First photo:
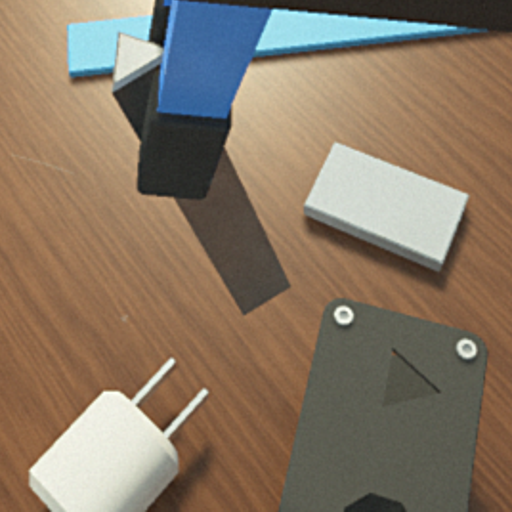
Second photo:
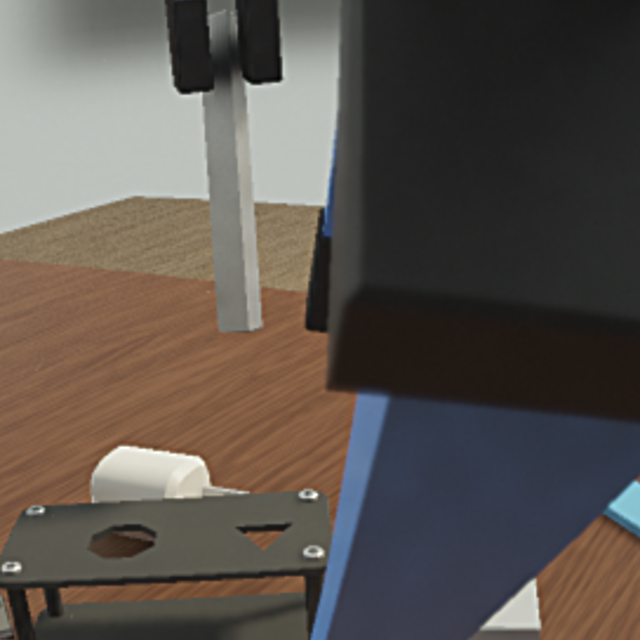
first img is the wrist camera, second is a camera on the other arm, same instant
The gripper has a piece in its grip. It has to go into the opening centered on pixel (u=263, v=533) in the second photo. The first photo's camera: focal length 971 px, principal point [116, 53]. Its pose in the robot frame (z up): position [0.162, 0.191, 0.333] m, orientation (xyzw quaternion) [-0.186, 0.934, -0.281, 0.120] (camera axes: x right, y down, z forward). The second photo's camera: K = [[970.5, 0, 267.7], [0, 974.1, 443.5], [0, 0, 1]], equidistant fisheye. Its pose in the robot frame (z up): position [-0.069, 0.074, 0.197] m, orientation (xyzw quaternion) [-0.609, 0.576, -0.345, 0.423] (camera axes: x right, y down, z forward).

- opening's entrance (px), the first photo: [405, 382]
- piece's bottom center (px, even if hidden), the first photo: [260, 290]
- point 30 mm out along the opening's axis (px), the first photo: [421, 344]
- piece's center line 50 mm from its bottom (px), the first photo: [202, 181]
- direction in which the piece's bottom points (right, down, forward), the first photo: [0.33, 0.60, 0.73]
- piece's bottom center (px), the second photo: [243, 332]
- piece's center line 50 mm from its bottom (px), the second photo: [231, 155]
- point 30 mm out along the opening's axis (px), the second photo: [255, 428]
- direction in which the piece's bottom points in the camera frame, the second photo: [0.07, 0.98, 0.18]
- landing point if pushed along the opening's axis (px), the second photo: [254, 472]
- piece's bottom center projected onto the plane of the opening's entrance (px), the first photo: [260, 351]

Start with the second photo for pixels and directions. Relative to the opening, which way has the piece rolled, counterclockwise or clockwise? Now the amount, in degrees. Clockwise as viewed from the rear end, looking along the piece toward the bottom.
counterclockwise, 15°

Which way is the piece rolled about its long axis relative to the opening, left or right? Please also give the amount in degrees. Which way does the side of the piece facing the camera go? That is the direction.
right, 15°

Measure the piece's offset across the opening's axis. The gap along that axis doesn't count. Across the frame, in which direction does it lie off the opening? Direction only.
left

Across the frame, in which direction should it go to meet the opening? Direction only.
right

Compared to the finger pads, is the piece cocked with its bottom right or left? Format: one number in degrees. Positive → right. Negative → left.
-6

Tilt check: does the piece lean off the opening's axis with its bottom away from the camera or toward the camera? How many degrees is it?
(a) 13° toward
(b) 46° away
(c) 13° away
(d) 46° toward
a

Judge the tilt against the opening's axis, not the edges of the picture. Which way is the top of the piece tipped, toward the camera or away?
away

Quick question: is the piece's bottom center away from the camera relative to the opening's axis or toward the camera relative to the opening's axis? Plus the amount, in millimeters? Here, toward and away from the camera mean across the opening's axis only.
away, 37.7 mm

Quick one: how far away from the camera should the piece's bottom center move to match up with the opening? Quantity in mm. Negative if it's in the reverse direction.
-37.7

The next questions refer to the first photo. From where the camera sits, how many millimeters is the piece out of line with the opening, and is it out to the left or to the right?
37.7 mm, to the left

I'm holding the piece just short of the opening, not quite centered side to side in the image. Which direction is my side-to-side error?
Leftward.

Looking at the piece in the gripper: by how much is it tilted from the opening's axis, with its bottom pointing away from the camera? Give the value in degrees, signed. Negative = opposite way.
0

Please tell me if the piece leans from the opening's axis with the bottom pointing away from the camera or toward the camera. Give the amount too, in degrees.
0°

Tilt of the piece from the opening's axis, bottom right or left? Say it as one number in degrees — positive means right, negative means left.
13

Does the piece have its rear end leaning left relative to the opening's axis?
yes
